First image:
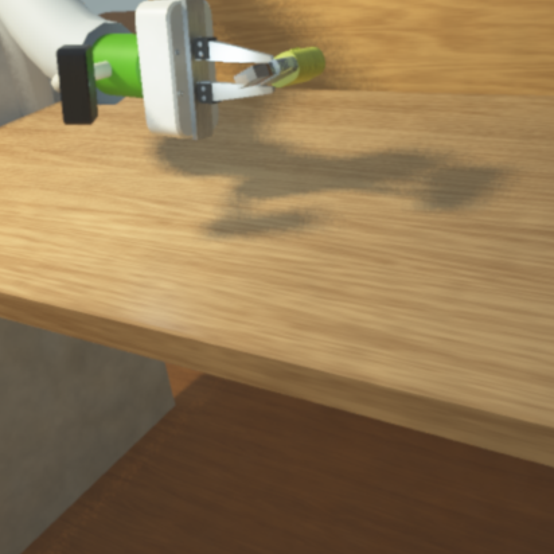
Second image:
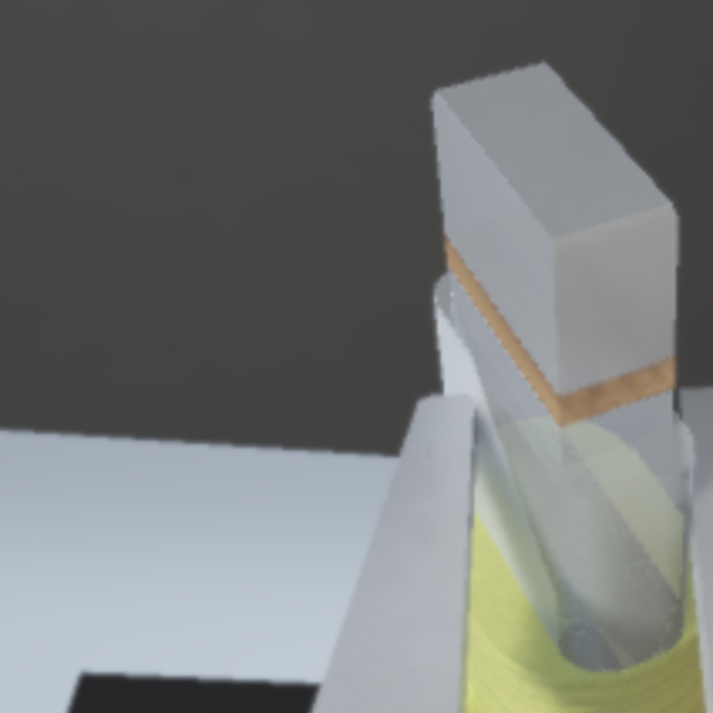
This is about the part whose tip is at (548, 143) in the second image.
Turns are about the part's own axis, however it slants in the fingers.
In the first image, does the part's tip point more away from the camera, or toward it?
Toward

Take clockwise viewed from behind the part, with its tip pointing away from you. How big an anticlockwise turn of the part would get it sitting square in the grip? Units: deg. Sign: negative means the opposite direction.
25

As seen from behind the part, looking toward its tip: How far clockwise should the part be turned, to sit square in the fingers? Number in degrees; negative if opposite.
-25

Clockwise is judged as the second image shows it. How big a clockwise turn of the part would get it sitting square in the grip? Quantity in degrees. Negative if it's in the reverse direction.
25

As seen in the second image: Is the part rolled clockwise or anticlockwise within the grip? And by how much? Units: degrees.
Anticlockwise, 25°
